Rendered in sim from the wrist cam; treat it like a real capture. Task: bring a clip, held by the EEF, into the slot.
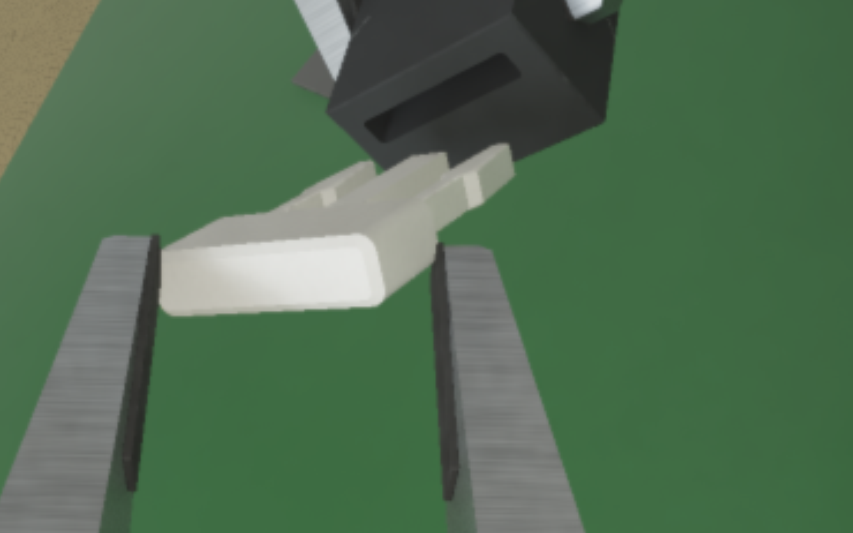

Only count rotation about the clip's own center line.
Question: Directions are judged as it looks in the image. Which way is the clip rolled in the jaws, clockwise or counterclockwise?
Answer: counterclockwise
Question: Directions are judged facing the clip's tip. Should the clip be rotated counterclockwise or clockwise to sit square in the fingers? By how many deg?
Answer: counterclockwise, 17°
